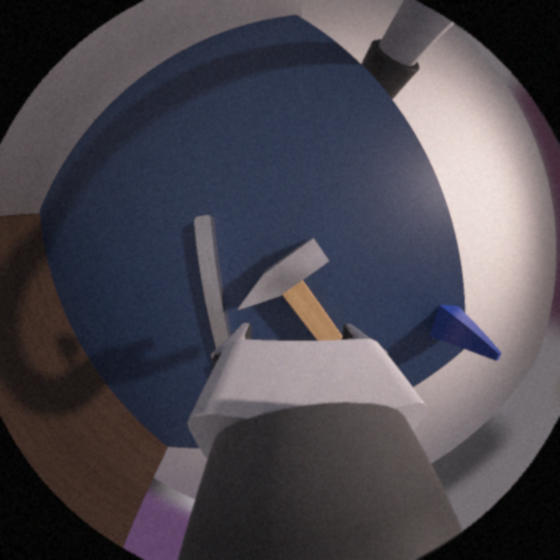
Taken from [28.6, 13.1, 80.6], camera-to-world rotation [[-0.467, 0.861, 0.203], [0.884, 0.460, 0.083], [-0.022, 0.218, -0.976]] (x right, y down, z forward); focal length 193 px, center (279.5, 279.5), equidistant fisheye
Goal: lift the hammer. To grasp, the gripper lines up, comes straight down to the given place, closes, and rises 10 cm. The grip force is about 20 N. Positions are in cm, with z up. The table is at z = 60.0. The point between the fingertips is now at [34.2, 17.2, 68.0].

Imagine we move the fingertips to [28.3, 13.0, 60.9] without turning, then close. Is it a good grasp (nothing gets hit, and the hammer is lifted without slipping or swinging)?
No.

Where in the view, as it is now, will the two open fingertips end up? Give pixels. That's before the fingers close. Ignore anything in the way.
[251, 234] and [318, 235]

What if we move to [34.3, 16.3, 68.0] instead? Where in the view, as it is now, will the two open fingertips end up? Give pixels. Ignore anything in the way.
[240, 329] and [332, 330]

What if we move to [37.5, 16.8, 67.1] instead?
[234, 354] and [314, 356]

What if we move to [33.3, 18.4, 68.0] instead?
[271, 331] and [360, 329]

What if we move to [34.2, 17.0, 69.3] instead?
[246, 340] and [345, 340]
